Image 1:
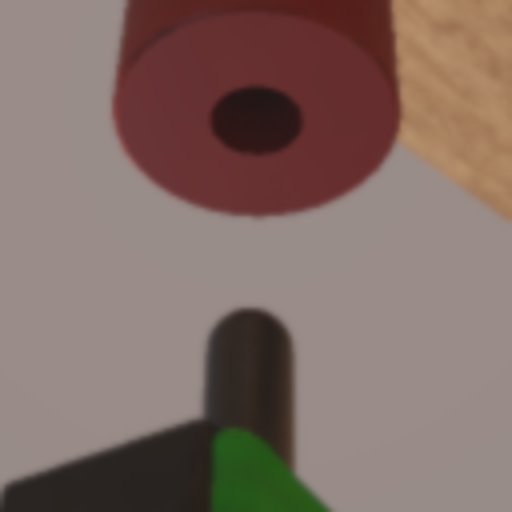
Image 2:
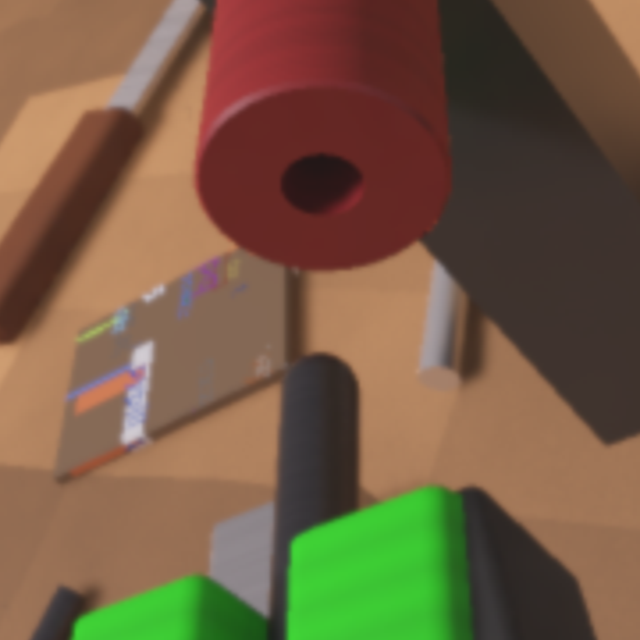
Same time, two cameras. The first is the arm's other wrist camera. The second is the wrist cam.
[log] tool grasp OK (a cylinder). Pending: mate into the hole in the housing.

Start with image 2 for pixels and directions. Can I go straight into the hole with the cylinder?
Yes. It's lined up and straight, so guide it straight in.
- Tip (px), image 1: (250, 318)
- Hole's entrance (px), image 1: (256, 121)
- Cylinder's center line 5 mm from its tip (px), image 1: (249, 390)
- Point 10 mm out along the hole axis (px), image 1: (253, 233)
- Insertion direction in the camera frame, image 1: [0.02, -0.67, 0.74]
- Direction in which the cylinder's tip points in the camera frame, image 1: [0.02, -0.67, 0.74]
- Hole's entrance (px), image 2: (322, 185)
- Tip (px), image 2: (321, 362)
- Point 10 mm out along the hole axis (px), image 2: (319, 284)
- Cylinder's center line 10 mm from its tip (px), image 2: (317, 496)
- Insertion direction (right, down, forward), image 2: [0.02, -0.67, 0.74]
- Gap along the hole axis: 17 mm
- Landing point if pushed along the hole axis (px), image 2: (325, 184)
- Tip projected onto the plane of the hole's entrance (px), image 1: (256, 118)
